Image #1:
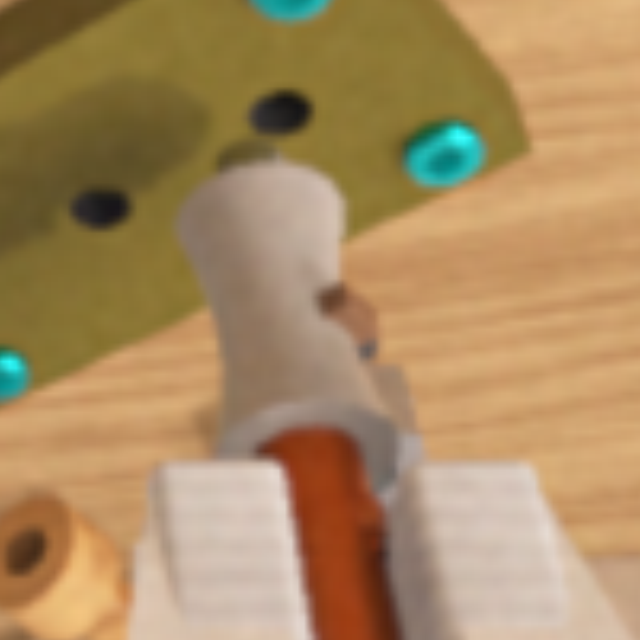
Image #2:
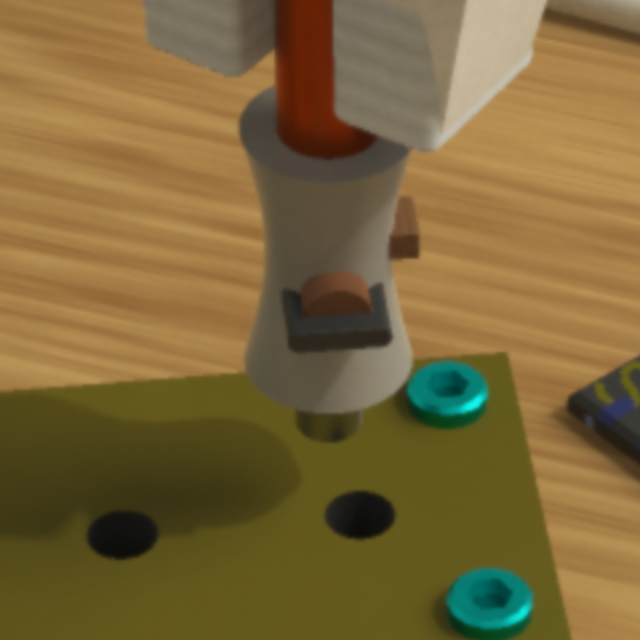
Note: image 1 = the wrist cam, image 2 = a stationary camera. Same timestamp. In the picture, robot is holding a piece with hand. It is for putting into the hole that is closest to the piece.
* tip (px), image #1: [247, 160]
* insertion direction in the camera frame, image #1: [0.00, -0.71, 0.71]
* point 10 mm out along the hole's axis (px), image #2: [358, 414]
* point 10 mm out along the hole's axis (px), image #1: [299, 206]
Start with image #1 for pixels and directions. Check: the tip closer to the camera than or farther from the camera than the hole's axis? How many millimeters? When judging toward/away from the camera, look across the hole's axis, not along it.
2.4 mm closer
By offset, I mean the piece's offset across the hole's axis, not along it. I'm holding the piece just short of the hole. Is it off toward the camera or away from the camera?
It's off toward the camera.
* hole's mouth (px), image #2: [360, 514]
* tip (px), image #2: [328, 420]
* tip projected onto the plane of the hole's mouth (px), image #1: [236, 100]
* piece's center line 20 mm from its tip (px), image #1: [289, 370]
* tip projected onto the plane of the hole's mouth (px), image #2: [329, 485]
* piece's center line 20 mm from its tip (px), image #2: [328, 207]
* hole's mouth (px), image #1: [280, 114]
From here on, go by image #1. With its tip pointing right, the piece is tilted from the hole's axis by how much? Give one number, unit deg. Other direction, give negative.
-1
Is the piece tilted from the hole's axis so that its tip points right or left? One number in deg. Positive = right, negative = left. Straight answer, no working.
-1
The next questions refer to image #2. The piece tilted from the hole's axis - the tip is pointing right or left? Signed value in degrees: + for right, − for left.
-1
